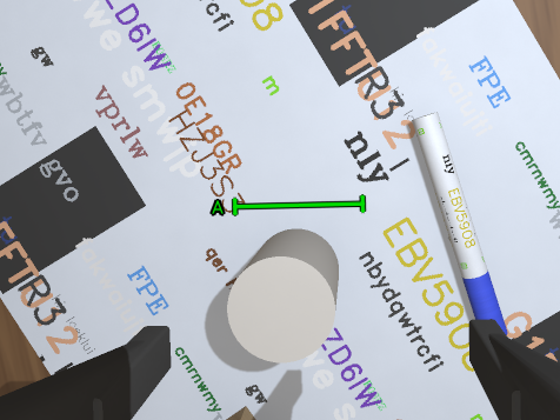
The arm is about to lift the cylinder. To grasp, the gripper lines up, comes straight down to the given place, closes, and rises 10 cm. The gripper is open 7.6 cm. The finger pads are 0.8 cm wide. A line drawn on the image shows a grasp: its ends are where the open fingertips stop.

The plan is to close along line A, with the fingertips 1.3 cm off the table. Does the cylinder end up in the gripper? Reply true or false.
false
